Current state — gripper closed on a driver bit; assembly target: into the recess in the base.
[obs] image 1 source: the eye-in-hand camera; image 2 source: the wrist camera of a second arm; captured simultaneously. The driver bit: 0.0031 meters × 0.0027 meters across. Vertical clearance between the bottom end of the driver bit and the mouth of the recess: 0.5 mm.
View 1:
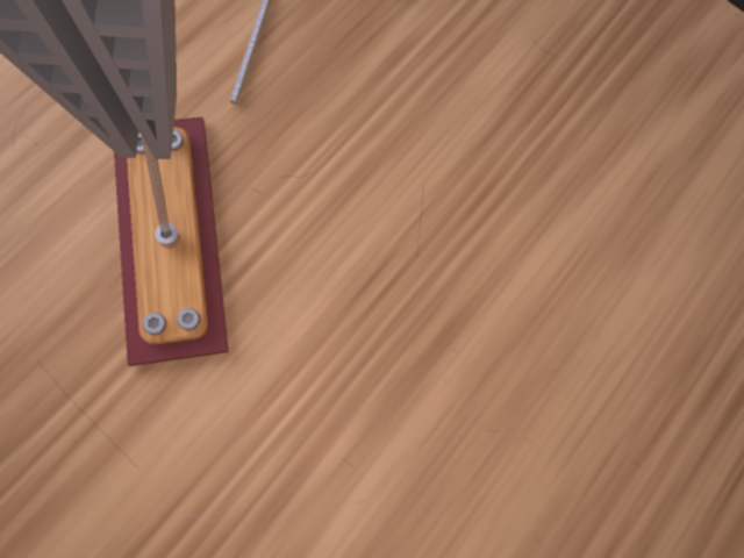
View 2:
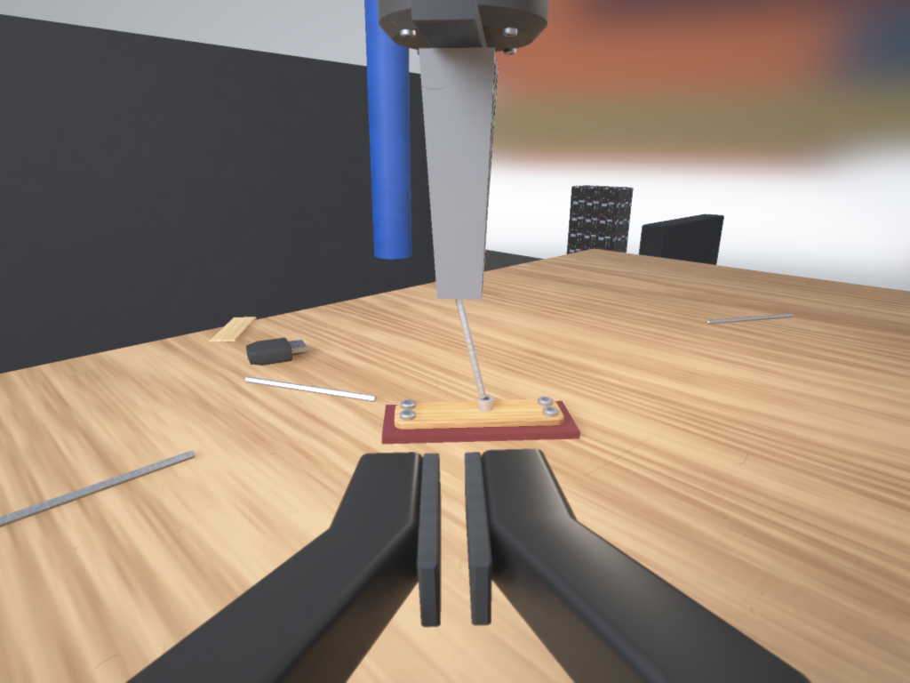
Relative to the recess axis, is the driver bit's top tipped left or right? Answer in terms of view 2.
Left
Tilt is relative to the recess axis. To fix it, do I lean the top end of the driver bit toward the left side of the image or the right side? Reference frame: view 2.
Right side
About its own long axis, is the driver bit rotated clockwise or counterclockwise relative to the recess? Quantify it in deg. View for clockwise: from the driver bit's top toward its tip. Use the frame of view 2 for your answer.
Hard to tell from this view: probably between 28° clockwise and 1° counterclockwise. I'd look again from closer, or from another side.
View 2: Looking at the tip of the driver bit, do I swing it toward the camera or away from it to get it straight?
Away
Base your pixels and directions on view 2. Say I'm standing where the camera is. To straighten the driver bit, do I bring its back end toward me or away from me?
Toward
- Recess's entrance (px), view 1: (166, 233)
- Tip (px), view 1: (165, 228)
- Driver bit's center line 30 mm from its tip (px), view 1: (152, 161)
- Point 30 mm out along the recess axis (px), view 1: (138, 192)
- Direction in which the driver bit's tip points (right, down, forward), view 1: [-0.18, 0.49, 0.85]
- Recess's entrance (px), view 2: (485, 398)
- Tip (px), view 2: (482, 397)
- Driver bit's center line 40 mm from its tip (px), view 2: (460, 306)
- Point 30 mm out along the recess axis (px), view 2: (487, 331)
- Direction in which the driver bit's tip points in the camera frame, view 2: [0.24, 0.95, 0.20]
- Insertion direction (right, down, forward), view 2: [-0.01, 0.95, 0.32]
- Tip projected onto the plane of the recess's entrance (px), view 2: (482, 398)
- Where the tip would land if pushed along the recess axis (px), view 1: (165, 229)
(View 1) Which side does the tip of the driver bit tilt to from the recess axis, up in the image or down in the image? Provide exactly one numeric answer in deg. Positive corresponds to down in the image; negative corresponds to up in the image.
+15
